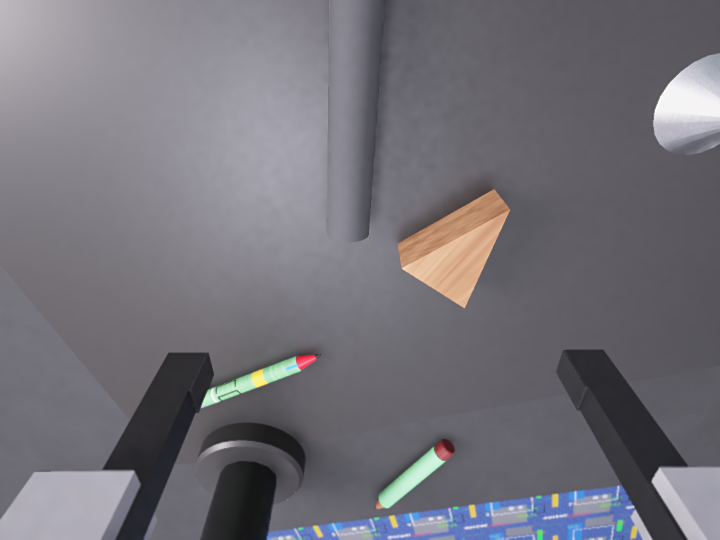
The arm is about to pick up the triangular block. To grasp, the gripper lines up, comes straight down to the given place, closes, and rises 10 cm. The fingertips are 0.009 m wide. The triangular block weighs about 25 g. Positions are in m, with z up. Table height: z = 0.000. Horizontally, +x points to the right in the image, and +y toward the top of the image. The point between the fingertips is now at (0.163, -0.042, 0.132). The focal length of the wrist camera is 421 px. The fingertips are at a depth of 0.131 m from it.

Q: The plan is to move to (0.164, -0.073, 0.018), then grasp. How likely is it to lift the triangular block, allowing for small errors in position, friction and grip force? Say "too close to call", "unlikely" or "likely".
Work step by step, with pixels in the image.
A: Open fingertips: (282, 263) and (468, 262)
Their height above the table: 0.018 m
Way in: a finger hits the triangular block at (474, 265).
Answer: unlikely

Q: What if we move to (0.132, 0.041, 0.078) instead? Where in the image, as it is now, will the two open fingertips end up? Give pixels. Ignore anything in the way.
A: (118, 52) and (455, 48)

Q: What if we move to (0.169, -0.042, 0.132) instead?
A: (231, 363) and (579, 360)

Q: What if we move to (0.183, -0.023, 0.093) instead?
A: (288, 248) and (583, 245)

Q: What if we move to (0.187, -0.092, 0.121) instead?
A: (303, 436) and (575, 434)
